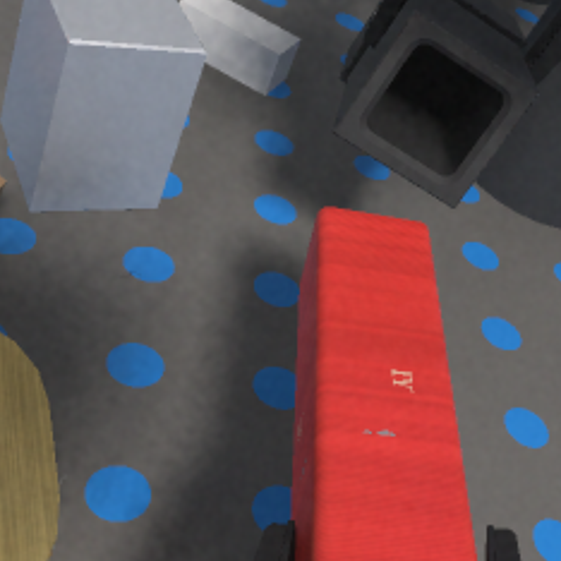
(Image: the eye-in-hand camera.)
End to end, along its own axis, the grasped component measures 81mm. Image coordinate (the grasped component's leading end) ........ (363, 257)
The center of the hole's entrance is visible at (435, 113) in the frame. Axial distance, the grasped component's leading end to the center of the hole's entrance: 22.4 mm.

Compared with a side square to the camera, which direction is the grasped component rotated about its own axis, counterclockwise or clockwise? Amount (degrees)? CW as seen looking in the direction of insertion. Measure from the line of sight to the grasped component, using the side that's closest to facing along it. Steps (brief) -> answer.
Across its leading end, its midline runs from (311, 249) to (413, 265)
Square to the camera, that would run from (310, 260) to (415, 254)
So it's rolled about 15° clockwise
Answer: 15 degrees clockwise

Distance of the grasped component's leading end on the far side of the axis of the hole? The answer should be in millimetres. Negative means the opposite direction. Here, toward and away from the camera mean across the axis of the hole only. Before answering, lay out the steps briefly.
Leading end at (363, 257), hole at (435, 113)
Gap along the axis ≈ 22.4 mm
Pushed straight in, it lands at (369, 207)
Its miss has a component of 97.2 px to the far side
Scale that way ≈ 5.08 px/mm
Offset = 97.2 / 5.08 = 19.1 mm
Answer: 19.1

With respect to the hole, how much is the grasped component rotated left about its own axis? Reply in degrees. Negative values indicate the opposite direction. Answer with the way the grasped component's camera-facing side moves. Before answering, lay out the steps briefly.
Across its leading end, its midline runs from (311, 249) to (413, 265)
Matched to the hole, that would run from (317, 235) to (406, 278)
So it's rolled about 20° left
Answer: 20

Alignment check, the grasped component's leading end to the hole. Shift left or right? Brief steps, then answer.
Leading end at (363, 257), hole at (435, 113)
Gap along the axis ≈ 22.4 mm
Pushed straight in, it lands at (369, 207)
Its miss has a component of 60.2 px left
Scale that way ≈ 5.38 px/mm
Offset = 60.2 / 5.38 = 11.2 mm
Answer: Right

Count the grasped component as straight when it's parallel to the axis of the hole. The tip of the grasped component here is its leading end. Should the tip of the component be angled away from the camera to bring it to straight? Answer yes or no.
yes
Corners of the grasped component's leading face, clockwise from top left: (321, 206), (427, 223), (401, 304), (300, 289)
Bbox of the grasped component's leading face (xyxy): [300, 206, 427, 304]
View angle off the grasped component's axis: 38 degrees
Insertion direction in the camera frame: [-0.02, -0.34, 0.94]
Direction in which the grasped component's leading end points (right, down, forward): [-0.09, -0.55, 0.83]
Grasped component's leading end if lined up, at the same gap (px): (437, 152)
